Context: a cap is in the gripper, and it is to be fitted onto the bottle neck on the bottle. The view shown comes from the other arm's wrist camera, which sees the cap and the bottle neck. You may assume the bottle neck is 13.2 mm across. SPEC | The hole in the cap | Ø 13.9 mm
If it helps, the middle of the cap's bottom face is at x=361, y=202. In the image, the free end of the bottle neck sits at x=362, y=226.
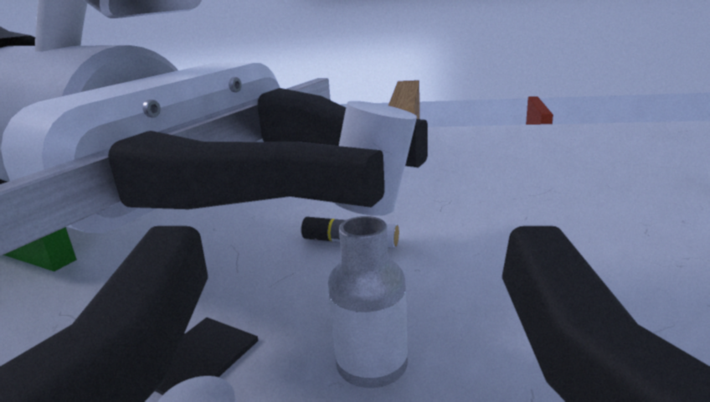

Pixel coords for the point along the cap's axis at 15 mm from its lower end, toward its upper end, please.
x=373, y=148
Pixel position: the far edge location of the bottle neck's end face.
x=362, y=215
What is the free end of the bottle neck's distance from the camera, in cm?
13.4 cm
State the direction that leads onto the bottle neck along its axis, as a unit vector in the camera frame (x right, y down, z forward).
[0.07, 0.91, 0.40]
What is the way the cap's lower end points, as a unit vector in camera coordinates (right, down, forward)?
[-0.19, 0.92, 0.33]
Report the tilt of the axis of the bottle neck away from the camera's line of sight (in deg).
63
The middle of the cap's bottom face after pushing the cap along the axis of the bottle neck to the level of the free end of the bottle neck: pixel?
x=363, y=225
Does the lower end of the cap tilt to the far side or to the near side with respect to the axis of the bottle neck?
Near side
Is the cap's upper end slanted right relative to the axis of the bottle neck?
Yes
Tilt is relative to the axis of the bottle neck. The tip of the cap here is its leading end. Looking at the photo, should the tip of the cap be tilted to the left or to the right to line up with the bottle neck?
To the right.
